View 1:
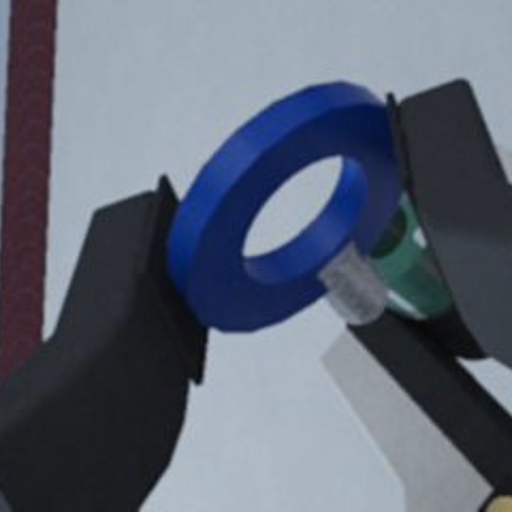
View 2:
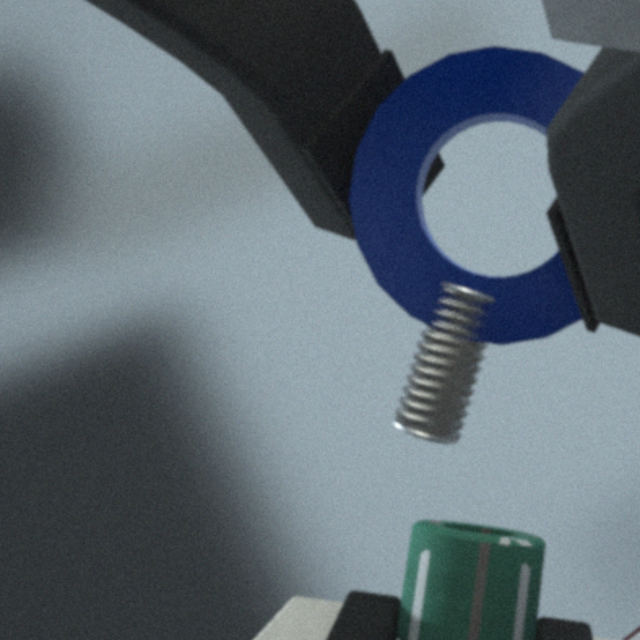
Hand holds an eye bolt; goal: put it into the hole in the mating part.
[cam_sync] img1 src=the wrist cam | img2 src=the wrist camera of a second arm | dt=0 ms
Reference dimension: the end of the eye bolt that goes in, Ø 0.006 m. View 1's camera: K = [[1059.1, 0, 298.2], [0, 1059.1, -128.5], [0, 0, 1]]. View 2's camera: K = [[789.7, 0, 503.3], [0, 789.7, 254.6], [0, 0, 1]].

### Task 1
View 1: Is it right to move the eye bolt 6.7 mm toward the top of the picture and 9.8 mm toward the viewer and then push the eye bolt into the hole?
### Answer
Not yet. That move goes the wrong way. Tilt the eye bolt's tail end 8 degrees toward the bottom of the picture and 15 degrees away from the viewer, pivoting on its tip. Shift the eye bolt 6.7 mm toward the top of the picture and 9.8 mm away from the viewer. Then push it straight in.
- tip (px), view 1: (360, 295)
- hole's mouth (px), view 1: (381, 229)
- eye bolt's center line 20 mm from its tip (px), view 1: (295, 208)
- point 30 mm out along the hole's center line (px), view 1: (217, 95)
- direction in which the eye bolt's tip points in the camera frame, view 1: [0.32, 0.65, 0.68]
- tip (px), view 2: (425, 431)
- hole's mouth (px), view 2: (479, 529)
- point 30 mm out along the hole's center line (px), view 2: (520, 222)
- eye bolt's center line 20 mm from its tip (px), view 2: (498, 199)
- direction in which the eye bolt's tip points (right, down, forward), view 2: [-0.30, 0.95, 0.00]
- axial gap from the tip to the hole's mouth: 7.9 mm
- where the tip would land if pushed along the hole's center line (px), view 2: (410, 532)
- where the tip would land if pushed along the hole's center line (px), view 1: (402, 326)
